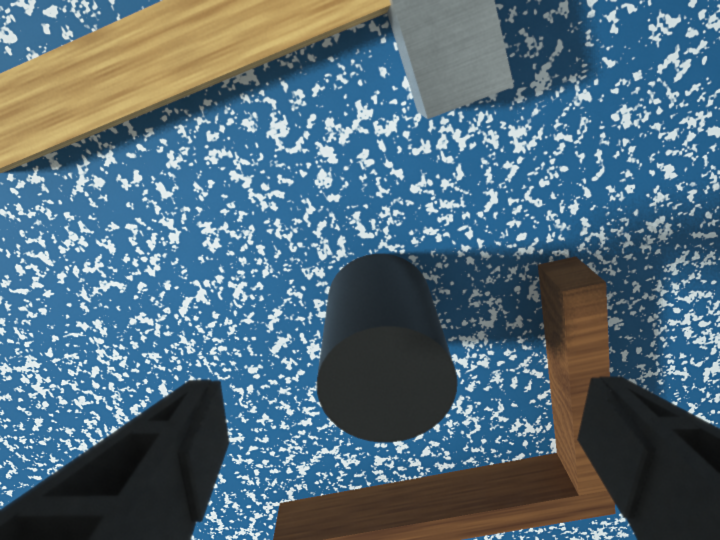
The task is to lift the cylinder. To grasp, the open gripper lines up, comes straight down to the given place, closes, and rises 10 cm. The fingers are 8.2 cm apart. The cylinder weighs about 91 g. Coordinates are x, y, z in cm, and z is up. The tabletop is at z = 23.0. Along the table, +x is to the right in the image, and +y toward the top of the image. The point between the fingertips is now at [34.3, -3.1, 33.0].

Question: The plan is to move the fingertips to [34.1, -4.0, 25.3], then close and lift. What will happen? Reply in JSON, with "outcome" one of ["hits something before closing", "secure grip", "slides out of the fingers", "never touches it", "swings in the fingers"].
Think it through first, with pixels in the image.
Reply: Open fingertips: [274, 296] and [485, 295]
Their height above the table: 2.3 cm
Way in: clear.
The fingers overlap it by 4.0 cm from their tips.
Width at the pads: 4.3 cm
Once gripped, the pads press on it about 10° from head-on.
Weight: about 91 g
Center of mass: [382, 337], 1.5 cm horizontally from the middle of where it's gripped
The pads can hold that.
Answer: {"outcome": "secure grip"}

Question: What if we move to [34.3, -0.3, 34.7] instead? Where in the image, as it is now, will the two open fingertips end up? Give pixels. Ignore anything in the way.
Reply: [182, 345] and [655, 342]

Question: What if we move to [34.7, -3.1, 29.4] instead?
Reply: [270, 331] and [542, 329]

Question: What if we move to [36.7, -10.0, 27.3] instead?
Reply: [340, 453] and [545, 451]

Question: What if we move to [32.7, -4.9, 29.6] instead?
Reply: [207, 383] and [470, 381]

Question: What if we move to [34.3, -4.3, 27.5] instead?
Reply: [270, 333] and [506, 331]

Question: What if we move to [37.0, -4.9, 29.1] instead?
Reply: [348, 373] and [602, 371]

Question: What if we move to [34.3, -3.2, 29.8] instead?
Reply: [254, 340] and [534, 338]
